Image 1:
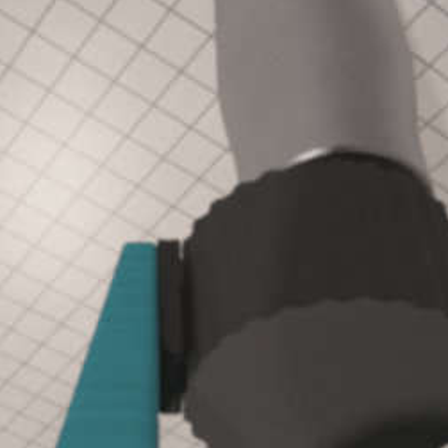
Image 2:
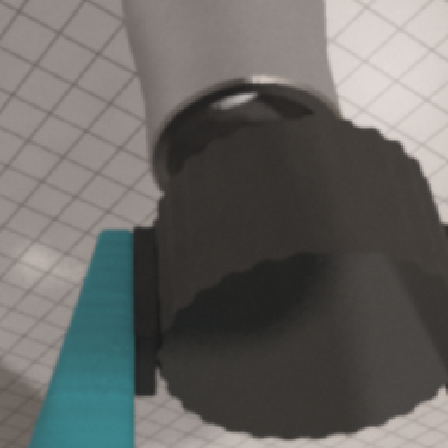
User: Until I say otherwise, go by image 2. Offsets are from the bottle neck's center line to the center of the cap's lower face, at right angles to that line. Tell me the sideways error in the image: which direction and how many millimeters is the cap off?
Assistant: Right, 3.1 mm
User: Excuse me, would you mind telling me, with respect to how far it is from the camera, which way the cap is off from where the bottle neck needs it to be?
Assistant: Too far from the camera
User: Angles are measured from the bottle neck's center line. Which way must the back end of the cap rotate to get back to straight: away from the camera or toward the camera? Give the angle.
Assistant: Away from the camera, 4°
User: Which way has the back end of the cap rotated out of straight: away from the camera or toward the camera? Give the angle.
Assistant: Toward the camera, 4°
